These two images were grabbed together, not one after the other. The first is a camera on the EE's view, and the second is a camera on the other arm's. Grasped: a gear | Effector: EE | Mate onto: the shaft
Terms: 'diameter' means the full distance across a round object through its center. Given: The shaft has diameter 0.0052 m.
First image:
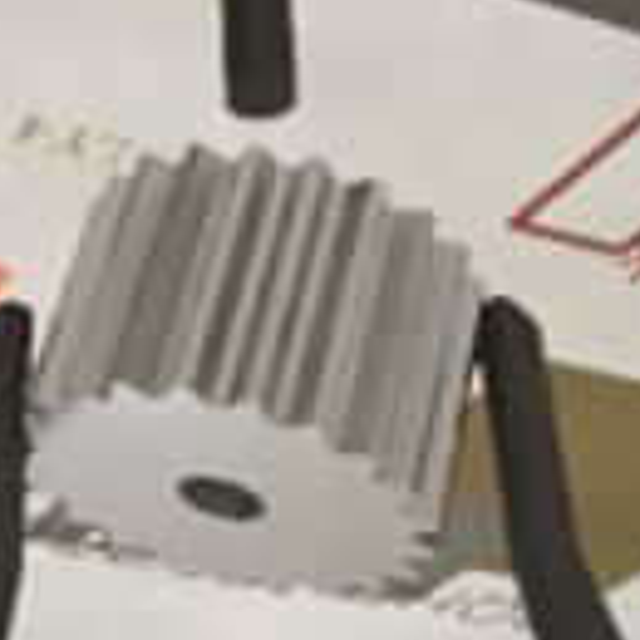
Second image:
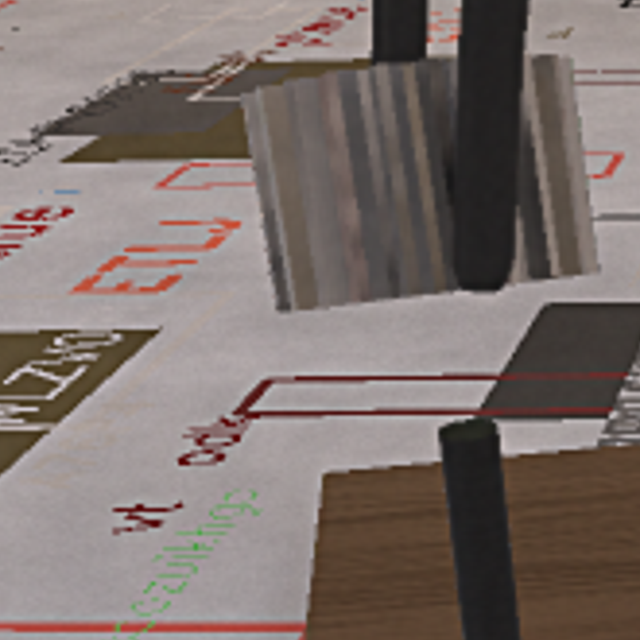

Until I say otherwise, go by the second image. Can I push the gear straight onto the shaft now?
Not yet. Swing the gear's tail end 16° toward the viewer, pivoting on its leading end. Move the gear 1.1 mm to the right and 1.4 mm away from the viewer. Then guide it straight on.
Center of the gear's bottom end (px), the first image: (285, 266)
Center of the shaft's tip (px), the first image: (261, 99)
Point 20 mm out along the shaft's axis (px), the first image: (274, 359)
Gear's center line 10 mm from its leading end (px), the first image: (248, 398)
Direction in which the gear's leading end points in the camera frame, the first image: [0.26, -0.78, 0.57]
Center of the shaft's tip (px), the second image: (468, 429)
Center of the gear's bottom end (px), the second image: (439, 293)
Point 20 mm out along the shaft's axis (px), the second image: (442, 197)
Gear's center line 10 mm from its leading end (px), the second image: (420, 169)
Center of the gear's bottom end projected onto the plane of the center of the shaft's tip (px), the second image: (456, 436)
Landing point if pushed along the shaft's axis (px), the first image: (276, 110)

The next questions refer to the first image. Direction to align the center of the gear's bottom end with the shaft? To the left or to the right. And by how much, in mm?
1.0 mm left

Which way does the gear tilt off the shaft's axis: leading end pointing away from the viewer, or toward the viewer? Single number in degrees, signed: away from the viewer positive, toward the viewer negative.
2

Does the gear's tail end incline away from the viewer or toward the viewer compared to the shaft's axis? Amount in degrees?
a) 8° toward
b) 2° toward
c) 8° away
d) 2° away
b
